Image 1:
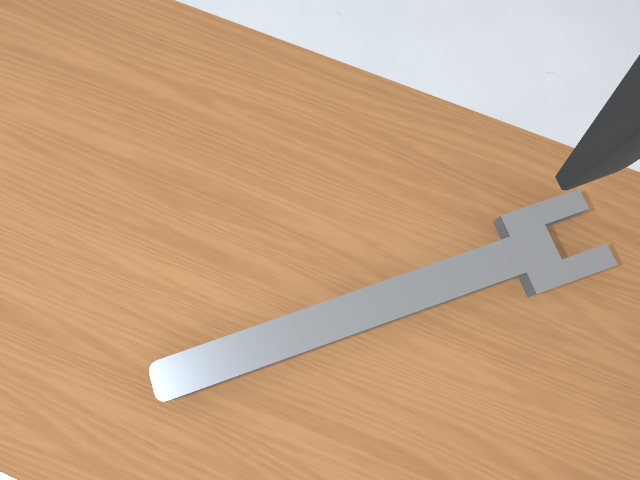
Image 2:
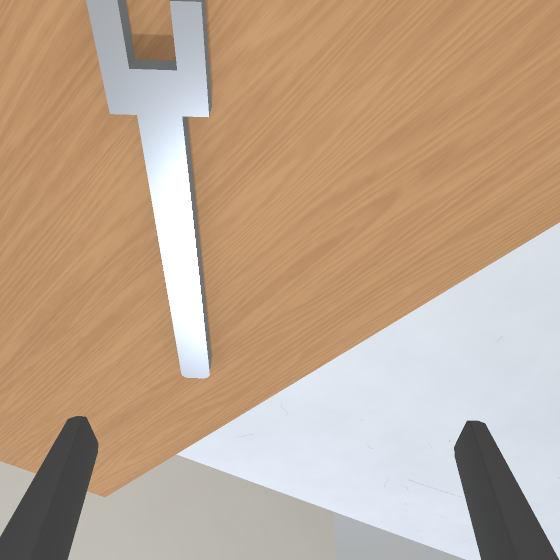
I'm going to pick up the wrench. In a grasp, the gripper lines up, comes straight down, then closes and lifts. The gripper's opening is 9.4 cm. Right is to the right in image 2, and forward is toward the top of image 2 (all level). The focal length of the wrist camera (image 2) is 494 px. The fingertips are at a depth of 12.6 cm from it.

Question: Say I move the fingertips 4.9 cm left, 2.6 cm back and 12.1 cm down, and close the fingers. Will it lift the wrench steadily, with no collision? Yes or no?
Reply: Yes

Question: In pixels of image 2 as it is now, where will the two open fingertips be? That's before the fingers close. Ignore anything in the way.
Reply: [75, 228] and [274, 230]
